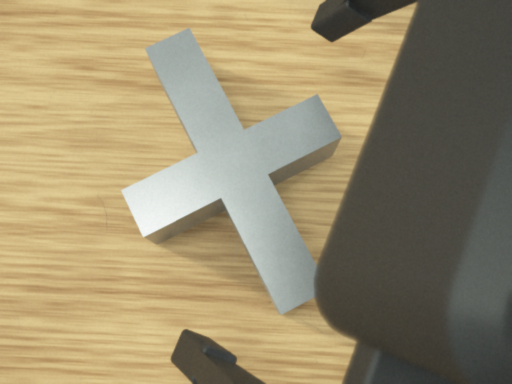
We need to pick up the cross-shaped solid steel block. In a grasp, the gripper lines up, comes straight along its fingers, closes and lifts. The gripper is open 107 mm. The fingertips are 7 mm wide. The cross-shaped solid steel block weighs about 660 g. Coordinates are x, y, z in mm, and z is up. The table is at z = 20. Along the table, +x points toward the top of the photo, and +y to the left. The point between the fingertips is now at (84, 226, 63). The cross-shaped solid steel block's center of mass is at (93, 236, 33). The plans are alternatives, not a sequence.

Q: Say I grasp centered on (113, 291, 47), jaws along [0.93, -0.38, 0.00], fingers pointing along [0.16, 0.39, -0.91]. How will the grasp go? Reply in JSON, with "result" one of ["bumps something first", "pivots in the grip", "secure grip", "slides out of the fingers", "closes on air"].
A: {"result": "closes on air"}

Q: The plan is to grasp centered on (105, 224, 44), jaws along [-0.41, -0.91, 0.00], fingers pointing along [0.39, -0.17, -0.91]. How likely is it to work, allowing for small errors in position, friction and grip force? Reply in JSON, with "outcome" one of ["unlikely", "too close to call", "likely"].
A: {"outcome": "too close to call"}

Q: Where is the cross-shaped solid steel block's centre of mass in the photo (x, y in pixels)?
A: (234, 172)
